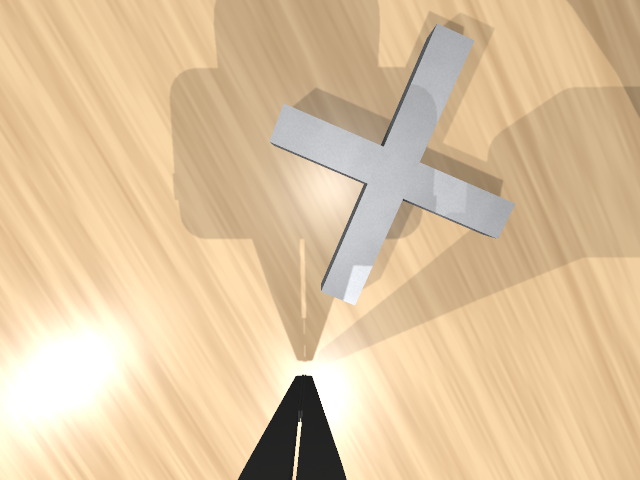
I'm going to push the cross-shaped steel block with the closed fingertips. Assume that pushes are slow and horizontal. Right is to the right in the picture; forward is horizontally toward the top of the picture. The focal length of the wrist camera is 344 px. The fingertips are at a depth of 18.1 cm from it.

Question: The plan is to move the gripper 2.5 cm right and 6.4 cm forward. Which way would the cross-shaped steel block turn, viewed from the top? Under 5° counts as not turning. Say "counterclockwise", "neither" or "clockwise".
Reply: neither

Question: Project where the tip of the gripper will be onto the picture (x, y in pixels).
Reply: (354, 259)

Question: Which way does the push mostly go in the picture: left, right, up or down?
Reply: up

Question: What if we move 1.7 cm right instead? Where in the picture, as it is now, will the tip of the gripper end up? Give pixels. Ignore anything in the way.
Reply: (336, 379)
